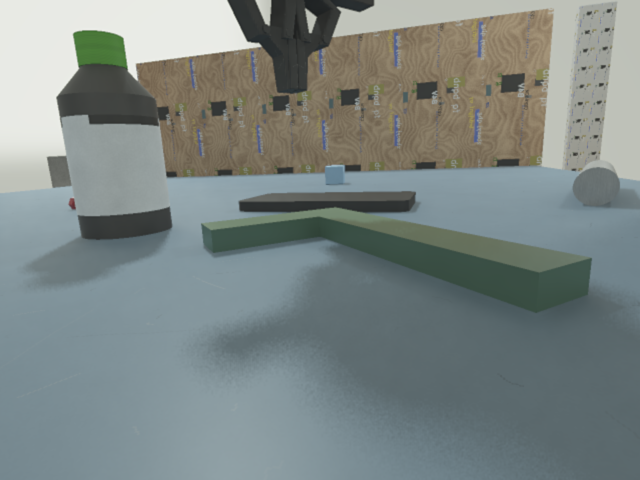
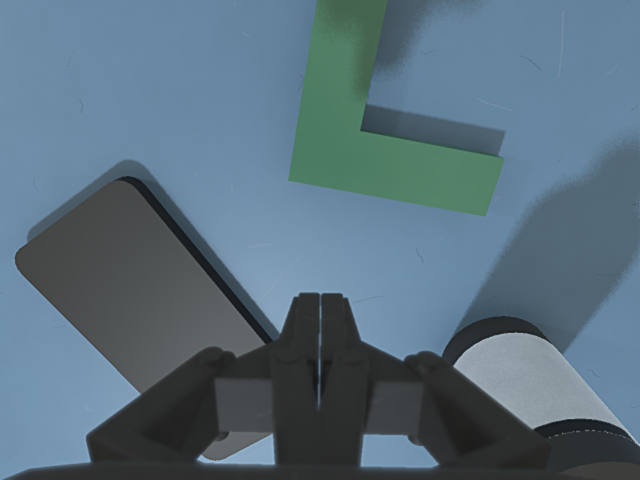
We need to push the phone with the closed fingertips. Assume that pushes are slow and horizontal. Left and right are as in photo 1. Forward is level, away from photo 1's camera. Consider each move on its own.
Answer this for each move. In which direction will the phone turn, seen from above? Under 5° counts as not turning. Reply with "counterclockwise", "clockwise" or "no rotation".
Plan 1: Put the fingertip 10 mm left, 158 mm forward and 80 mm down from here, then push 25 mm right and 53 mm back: counterclockwise
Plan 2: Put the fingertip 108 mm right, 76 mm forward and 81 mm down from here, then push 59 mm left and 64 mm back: clockwise
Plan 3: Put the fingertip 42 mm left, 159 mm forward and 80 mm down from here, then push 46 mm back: counterclockwise
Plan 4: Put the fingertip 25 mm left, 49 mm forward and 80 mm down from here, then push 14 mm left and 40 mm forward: clockwise
